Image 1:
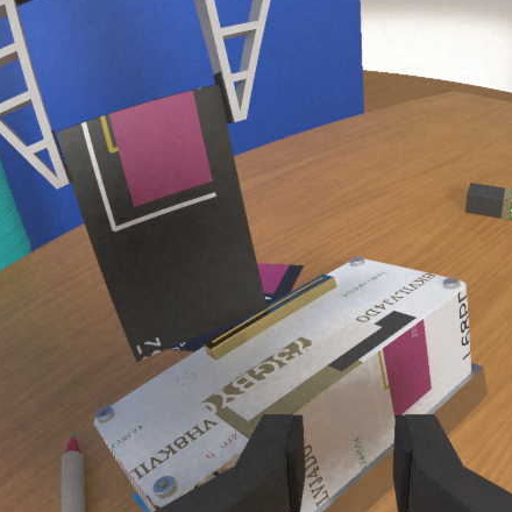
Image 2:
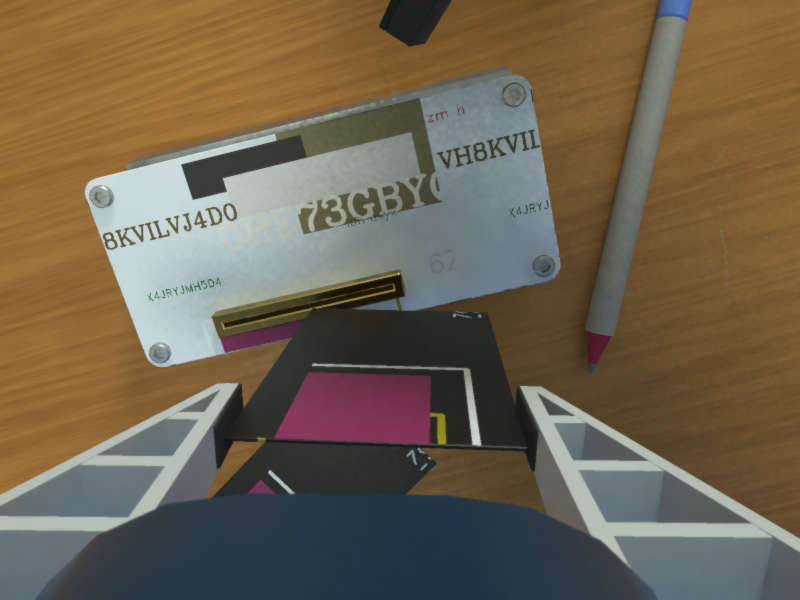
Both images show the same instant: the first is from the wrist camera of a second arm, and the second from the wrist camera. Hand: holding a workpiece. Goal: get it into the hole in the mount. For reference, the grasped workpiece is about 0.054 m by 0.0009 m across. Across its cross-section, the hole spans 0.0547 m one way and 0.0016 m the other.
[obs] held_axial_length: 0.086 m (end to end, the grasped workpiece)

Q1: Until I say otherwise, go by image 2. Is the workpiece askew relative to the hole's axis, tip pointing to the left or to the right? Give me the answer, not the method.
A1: right
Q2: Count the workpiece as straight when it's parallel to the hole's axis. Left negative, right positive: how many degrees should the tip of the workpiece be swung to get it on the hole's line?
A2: -3.3°
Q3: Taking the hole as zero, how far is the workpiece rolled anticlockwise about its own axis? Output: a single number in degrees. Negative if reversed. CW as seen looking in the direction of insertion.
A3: -13.9
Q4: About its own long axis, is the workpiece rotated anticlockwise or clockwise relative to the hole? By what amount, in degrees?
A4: 13.9 degrees clockwise
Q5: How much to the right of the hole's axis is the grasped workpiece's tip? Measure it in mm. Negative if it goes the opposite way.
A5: +27.9
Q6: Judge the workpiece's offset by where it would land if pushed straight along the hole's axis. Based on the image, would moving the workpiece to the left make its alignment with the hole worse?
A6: No
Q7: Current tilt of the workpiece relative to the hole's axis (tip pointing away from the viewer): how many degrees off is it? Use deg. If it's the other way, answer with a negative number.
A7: +1.4
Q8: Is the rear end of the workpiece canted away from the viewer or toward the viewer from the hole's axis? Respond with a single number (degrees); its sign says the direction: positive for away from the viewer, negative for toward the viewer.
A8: -1.4
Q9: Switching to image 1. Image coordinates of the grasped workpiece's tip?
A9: x=202, y=333
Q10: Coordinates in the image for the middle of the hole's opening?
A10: x=271, y=307
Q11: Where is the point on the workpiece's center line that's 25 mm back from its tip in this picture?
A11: x=183, y=273
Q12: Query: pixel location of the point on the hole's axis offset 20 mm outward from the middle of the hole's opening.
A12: x=257, y=260
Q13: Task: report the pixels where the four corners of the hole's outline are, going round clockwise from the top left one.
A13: x=214, y=340, x=320, y=278, x=323, y=278, x=216, y=341
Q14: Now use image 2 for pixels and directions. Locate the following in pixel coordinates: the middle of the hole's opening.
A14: x=307, y=306
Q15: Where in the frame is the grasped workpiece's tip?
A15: x=399, y=311
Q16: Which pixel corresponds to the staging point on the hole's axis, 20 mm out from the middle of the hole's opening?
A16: x=297, y=328
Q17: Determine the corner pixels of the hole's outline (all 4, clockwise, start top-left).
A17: x=225, y=323, x=390, y=285, x=391, y=290, x=226, y=327
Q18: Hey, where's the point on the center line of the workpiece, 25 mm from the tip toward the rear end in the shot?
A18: x=394, y=336
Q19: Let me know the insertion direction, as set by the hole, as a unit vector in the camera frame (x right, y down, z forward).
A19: [0.00, -0.29, 0.96]
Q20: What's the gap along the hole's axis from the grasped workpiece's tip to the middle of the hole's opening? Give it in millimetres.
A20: 1.5 mm
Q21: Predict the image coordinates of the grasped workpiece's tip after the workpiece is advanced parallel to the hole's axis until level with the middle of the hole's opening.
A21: x=399, y=310
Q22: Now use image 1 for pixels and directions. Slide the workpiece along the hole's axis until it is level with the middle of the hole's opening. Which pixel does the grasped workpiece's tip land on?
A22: x=204, y=337
